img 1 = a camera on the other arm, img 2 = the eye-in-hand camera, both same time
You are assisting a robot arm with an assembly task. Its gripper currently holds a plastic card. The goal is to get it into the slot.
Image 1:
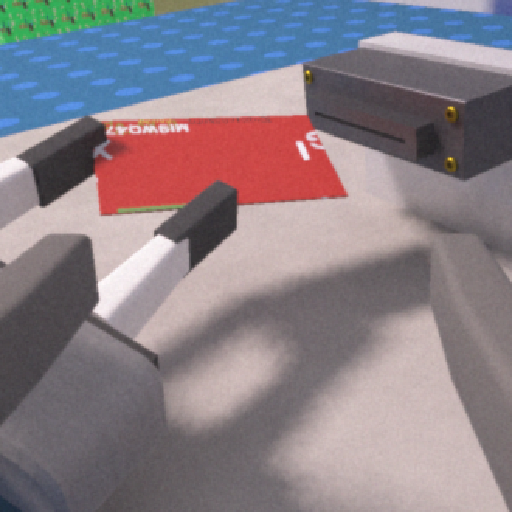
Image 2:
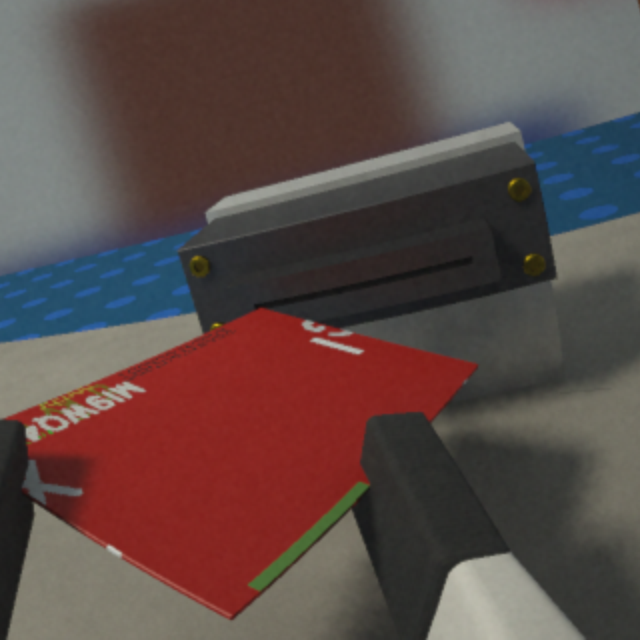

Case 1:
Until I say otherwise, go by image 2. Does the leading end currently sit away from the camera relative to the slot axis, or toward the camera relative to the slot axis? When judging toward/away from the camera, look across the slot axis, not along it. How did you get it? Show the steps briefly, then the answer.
Image 2: leading end at [363, 336], slot at [361, 285]
Image 1: leading end at [326, 153], slot at [356, 126]
Let g be the gap along the axis, d the offset away from image 2's camera, and s the offset to the right in image 2
s ≈ 3.0 mm
In image 2 it looks 10.8 mm out along the axis: 0.33 g + 0.94 d - 0.03 s = 10.8
In image 1 it looks 14.6 mm out along the axis: 0.79 g + 0.47 d - 0.4 s = 14.6
Solving: g = 16.6 mm, d = 5.8 mm
So: Away

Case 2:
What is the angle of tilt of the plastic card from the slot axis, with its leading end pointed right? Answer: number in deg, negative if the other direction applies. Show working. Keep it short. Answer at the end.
Leading end at [363, 336]
50 mm back along its center line: [229, 425]
If it were straight, that would be at [333, 459]
The difference has a component of 111.4 px left
At about 6.2 px/mm, that's 111.4 / 6.2 = 18.0 mm
Its tail end leans asin(18.0 / 50) = 21° that way, so its leading end points right
So: 21

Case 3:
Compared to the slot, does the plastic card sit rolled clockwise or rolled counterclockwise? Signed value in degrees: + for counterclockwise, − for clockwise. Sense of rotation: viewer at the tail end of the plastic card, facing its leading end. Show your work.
Across its leading end, its midline runs from [266, 310] to [472, 364]
Matched to the slot, that would run from [268, 343] to [472, 325]
So it's rolled about 19° clockwise
So: -19
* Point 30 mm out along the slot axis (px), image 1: [297, 146]
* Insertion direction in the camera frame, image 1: [0.76, -0.34, 0.55]
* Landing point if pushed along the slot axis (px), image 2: [368, 309]
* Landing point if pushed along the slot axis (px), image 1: [358, 141]

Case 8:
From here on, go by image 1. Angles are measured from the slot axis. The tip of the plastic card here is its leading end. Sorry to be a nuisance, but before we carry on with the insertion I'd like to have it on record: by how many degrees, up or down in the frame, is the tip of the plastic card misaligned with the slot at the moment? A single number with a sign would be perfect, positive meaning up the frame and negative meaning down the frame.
-15°

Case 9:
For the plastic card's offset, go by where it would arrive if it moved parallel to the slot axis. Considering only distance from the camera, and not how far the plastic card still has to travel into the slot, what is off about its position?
It is too far from the camera

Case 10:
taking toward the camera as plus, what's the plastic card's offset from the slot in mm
-2.4 mm
